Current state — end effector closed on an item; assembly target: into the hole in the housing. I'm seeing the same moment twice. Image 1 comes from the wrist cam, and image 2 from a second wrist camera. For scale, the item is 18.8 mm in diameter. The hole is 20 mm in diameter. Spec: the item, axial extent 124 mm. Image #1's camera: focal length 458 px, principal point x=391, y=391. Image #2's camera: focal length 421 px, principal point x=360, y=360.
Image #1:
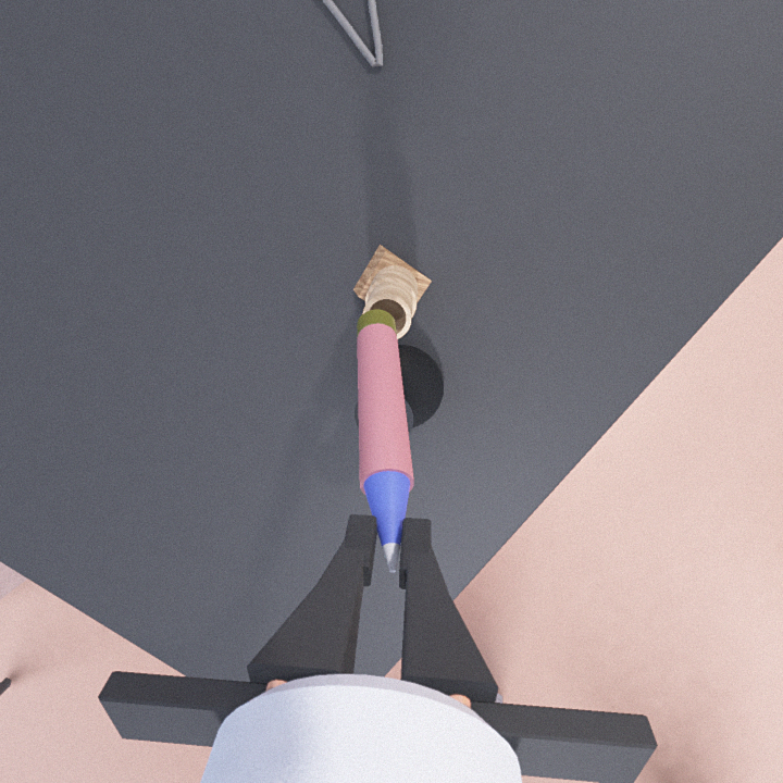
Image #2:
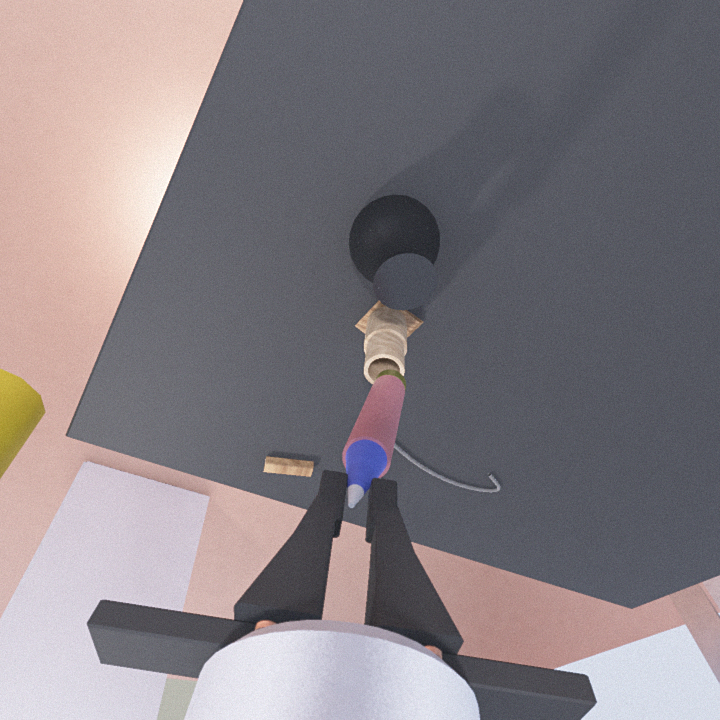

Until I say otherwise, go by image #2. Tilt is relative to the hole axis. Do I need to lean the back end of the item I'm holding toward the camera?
No.
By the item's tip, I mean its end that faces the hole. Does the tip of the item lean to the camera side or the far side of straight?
It leans to the far side, by 19°.
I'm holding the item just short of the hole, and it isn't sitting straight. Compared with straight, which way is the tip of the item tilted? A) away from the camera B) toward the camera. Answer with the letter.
A
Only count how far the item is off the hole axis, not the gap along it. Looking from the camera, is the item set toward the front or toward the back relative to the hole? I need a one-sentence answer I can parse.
It is set toward the back.
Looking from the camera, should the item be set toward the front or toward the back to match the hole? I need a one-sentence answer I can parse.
It should be set toward the front.
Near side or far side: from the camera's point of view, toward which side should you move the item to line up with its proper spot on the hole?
Near side
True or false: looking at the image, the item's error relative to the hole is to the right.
True
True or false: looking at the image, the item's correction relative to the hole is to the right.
False
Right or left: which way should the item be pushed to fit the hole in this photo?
It should be pushed to the left.
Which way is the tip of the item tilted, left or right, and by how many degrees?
Right, 5 degrees
